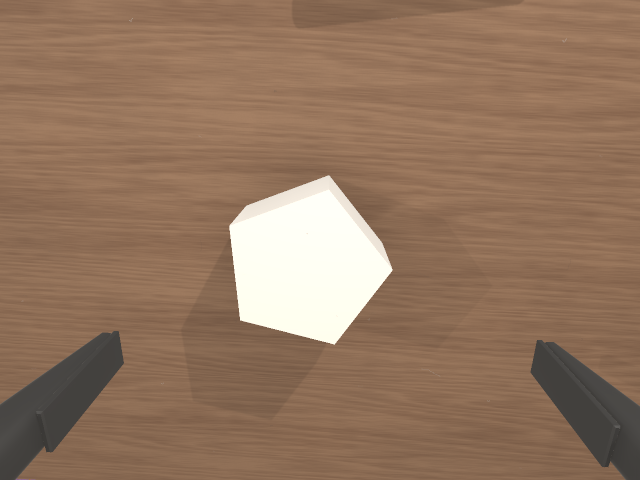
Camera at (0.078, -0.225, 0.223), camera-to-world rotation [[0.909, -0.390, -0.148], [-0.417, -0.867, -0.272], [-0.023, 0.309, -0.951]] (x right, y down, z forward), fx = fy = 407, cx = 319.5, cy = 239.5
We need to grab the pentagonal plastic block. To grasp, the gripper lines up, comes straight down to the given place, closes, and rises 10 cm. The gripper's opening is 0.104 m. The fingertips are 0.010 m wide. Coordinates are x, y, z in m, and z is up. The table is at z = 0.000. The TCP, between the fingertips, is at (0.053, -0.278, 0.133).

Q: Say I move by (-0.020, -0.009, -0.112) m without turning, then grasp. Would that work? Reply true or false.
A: true
